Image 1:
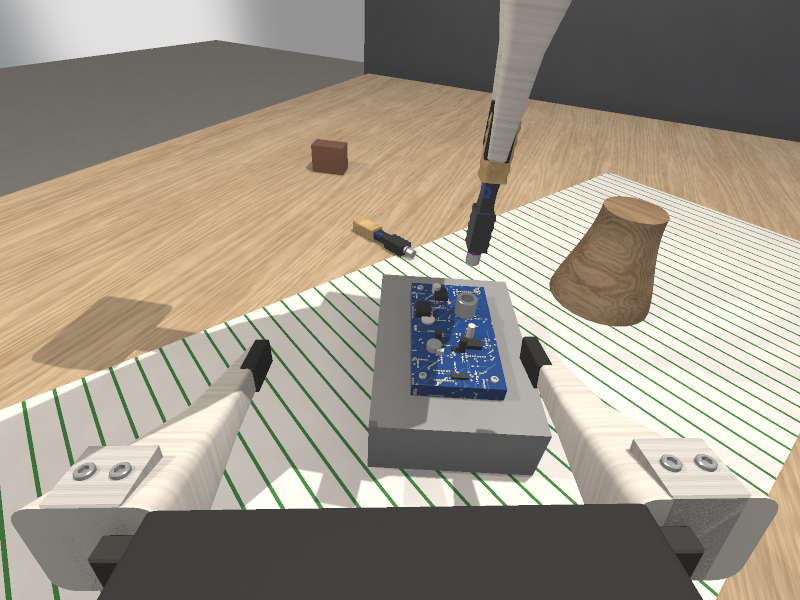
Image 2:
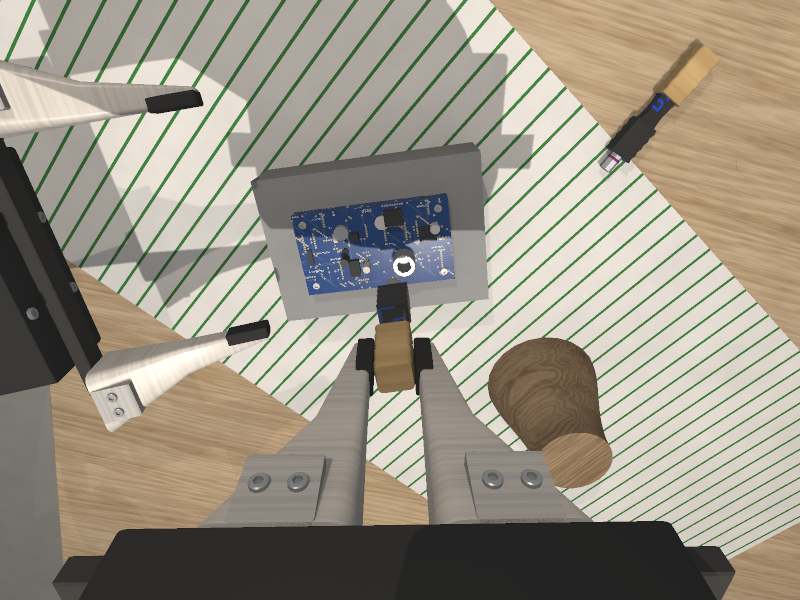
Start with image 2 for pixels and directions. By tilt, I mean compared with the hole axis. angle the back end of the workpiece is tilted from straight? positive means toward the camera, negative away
-2°
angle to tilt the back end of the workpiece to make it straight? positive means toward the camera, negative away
+2°
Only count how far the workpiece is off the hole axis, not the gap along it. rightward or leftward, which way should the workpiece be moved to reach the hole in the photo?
rightward
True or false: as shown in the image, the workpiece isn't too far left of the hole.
False
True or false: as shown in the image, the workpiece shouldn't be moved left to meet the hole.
True
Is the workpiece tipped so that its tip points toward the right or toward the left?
Its tip points toward the left.
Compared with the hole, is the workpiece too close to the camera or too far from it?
Too close
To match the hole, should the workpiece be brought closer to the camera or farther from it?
Farther
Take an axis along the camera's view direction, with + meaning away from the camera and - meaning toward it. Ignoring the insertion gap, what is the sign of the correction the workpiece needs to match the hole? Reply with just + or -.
+
